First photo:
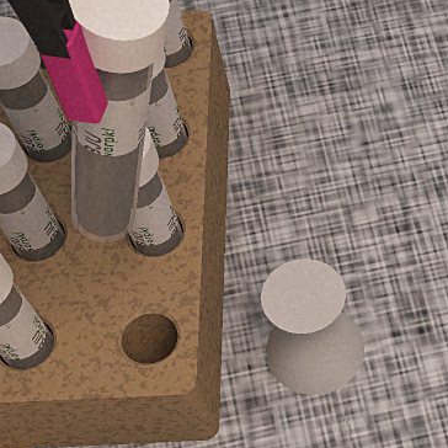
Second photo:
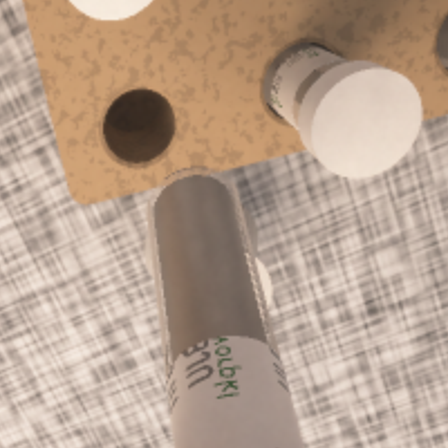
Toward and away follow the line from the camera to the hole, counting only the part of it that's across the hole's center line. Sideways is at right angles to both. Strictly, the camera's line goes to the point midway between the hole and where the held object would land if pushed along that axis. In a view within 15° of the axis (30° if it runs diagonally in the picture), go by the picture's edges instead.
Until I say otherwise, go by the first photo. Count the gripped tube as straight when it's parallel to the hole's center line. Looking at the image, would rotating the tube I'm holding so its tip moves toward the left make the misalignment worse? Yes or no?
Yes

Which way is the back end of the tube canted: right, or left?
It's canted right.

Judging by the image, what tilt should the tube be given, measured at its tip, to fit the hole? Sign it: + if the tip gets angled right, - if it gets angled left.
14°

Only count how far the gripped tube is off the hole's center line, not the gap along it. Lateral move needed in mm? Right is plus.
-5 mm

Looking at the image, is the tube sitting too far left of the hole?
No

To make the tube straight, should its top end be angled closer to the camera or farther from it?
It should be angled farther from the camera.

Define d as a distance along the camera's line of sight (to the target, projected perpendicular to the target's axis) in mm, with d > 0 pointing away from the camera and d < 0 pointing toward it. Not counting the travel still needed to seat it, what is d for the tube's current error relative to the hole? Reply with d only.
4

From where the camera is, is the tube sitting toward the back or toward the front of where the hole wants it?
back

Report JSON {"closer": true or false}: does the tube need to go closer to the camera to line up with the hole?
{"closer": true}
